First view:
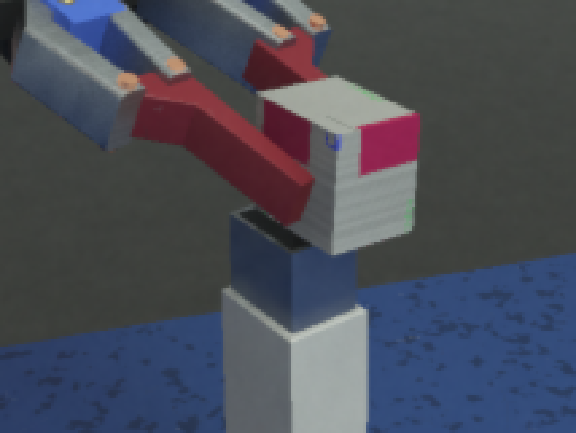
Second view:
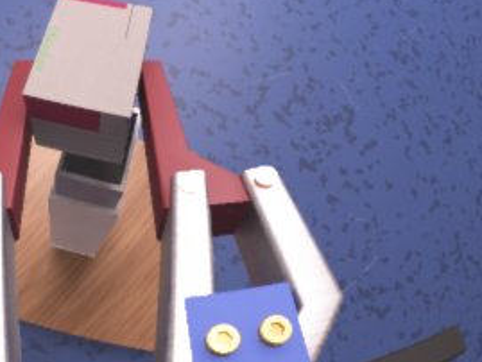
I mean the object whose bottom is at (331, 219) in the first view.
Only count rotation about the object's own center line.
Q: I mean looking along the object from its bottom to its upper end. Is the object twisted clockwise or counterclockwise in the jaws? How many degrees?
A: 14° counterclockwise
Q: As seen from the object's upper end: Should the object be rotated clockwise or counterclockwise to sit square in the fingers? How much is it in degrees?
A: 14° counterclockwise
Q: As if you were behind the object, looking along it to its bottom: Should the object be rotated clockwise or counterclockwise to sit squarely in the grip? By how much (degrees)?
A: 14° counterclockwise
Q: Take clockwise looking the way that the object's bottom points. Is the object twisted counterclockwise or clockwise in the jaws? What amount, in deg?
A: 14° clockwise
